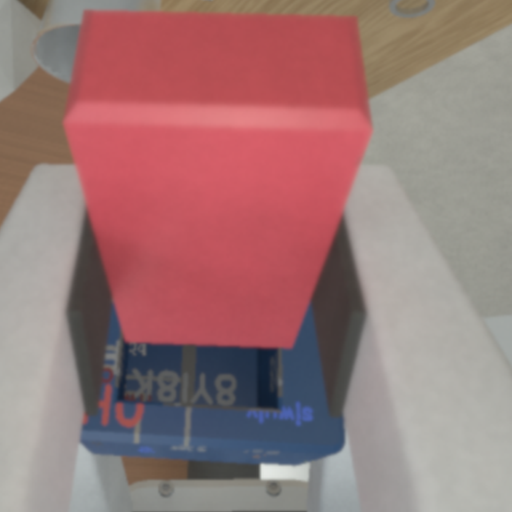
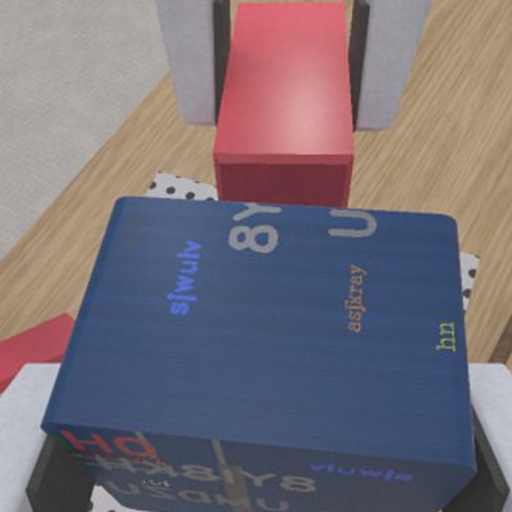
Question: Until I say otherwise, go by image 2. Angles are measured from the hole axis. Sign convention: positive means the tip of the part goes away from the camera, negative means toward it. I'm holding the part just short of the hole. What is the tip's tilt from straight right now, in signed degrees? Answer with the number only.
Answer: -6

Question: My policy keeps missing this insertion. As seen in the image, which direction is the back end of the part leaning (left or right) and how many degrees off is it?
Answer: Left, 3 degrees

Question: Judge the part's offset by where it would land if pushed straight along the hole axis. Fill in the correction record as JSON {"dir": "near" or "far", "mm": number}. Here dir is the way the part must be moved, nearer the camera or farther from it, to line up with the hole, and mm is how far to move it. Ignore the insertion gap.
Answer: {"dir": "near", "mm": 3.6}
